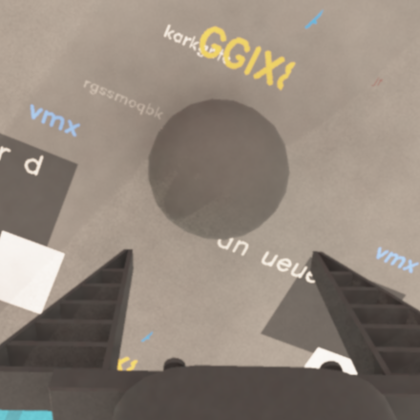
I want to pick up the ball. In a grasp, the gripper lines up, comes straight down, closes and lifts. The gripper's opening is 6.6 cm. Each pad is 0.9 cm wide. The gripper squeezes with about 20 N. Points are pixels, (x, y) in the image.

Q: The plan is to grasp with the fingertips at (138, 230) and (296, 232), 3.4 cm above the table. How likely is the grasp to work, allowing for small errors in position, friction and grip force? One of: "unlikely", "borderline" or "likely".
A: unlikely
